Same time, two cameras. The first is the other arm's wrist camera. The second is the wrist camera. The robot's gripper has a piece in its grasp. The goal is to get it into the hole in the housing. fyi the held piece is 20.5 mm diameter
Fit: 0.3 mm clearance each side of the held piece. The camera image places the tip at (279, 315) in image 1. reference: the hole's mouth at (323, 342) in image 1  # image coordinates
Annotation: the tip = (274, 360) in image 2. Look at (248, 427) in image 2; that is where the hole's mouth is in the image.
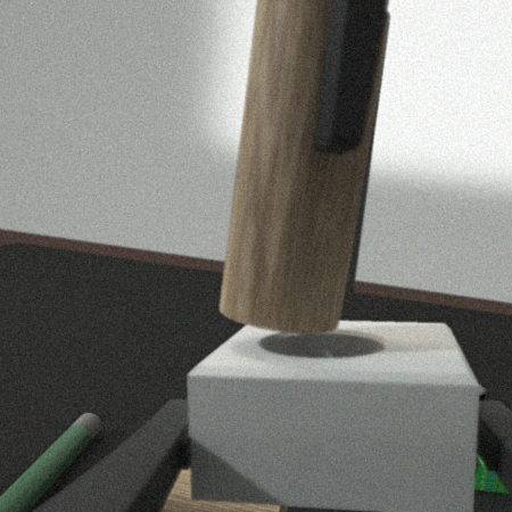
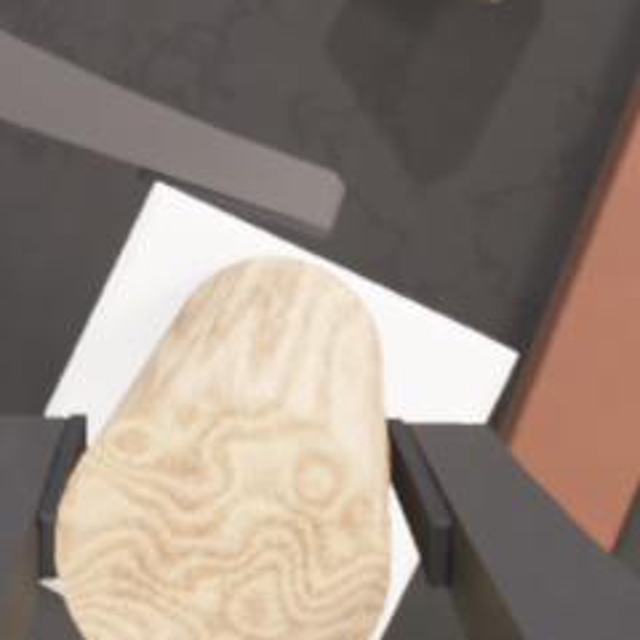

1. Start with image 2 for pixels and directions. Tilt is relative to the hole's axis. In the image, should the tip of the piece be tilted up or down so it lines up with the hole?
down
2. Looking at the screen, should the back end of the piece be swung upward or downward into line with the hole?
upward
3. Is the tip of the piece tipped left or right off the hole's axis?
Right
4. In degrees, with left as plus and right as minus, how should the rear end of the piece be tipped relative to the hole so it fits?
-6°
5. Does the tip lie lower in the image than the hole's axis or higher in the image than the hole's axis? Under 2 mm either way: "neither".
Higher
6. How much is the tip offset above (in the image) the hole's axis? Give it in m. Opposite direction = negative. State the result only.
0.0072
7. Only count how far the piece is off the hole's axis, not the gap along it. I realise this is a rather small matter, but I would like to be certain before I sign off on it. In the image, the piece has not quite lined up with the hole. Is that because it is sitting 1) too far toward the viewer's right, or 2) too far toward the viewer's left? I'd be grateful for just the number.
1
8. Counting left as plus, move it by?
2.4 mm
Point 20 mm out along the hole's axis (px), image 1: (324, 225)
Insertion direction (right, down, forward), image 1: [0.00, 0.99, 0.16]
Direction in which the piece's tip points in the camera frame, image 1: [-0.15, 0.96, 0.23]
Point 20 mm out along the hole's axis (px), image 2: (254, 467)
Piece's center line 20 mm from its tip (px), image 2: (258, 419)
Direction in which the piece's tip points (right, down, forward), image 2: [0.14, -0.13, 0.98]
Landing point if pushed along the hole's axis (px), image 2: (272, 354)
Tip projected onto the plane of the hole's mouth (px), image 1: (279, 342)
